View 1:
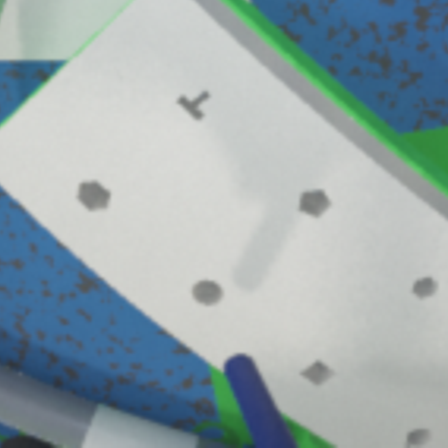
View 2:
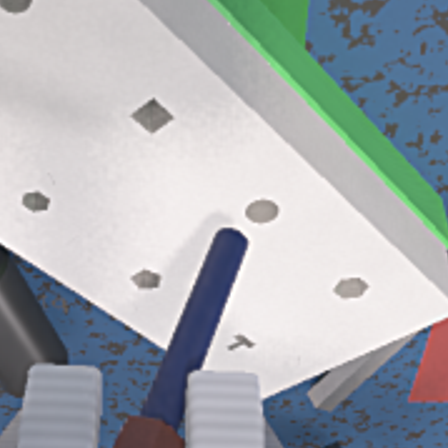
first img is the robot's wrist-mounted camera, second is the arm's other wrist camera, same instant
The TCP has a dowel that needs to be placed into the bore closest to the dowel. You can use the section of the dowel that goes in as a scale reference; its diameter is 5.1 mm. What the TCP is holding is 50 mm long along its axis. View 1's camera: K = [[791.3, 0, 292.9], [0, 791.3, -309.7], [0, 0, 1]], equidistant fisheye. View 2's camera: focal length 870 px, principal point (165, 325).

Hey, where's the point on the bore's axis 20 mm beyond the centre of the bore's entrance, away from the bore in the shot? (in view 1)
(191, 356)
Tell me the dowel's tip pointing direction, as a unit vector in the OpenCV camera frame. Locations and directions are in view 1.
[-0.29, 0.21, 0.93]
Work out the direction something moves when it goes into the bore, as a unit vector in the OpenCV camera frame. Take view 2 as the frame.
[0.02, -0.80, 0.61]
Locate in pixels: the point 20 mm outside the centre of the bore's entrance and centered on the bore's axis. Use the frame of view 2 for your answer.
(268, 310)
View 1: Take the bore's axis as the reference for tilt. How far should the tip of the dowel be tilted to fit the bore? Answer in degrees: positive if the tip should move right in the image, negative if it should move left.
+17°
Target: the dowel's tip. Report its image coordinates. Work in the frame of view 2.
(232, 238)
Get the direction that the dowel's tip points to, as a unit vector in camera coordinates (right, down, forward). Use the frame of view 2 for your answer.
[0.32, -0.74, 0.59]
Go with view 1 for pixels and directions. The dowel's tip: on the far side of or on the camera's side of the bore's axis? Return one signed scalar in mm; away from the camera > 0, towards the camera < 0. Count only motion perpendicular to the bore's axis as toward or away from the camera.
5.5
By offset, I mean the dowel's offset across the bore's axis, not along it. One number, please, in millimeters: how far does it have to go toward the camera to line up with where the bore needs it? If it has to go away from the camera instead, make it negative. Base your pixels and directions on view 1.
+5.5 mm
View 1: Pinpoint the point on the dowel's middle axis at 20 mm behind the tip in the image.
(273, 438)
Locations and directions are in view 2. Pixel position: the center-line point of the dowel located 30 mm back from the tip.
(165, 404)
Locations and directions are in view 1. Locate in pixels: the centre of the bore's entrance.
(207, 292)
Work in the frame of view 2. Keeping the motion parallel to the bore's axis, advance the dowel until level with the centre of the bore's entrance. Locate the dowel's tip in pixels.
(230, 178)
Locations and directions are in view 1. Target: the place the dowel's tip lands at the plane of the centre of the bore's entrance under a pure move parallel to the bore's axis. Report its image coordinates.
(243, 325)
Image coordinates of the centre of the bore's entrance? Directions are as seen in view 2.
(262, 211)
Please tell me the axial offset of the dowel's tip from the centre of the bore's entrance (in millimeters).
12.4 mm
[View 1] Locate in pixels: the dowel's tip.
(238, 364)
